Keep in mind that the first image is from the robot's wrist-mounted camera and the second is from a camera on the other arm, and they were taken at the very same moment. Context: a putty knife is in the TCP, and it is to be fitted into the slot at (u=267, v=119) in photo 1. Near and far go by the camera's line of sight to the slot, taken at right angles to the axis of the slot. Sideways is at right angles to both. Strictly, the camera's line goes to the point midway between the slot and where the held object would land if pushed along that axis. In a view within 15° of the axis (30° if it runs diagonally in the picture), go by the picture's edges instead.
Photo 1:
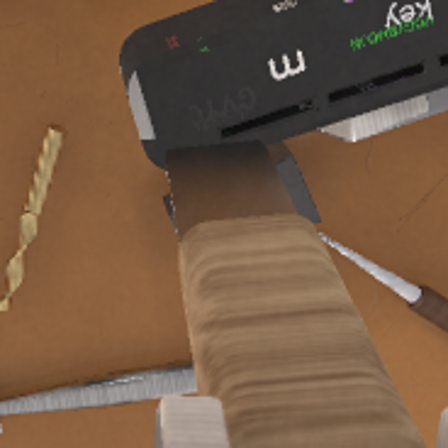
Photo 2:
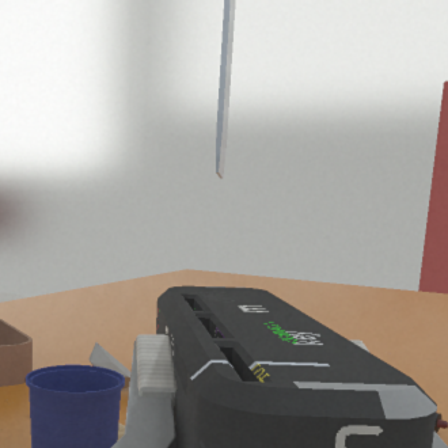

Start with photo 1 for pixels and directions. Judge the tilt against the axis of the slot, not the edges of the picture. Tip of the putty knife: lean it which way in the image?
Left

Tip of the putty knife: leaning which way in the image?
Right

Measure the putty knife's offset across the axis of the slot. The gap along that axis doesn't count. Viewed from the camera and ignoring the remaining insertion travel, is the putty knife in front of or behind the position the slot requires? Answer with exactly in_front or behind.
in_front

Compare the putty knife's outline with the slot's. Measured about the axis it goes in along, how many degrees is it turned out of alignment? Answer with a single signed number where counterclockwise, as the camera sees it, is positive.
-12.0 degrees

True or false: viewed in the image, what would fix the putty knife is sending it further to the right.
True
